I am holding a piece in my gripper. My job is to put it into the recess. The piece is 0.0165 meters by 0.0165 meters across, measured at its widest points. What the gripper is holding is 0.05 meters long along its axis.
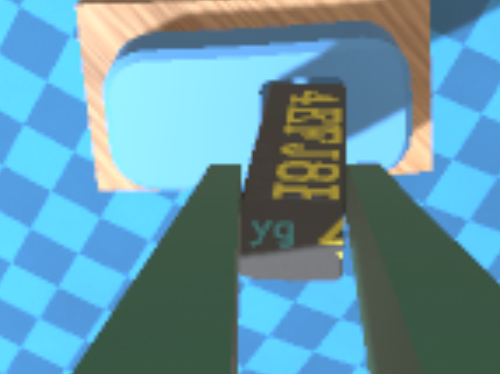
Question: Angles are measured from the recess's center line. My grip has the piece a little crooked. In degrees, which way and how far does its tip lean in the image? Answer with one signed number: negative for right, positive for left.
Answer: -6°
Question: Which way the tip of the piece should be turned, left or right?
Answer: It should be turned to the left.
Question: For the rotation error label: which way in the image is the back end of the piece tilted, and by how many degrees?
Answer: Left, 6°
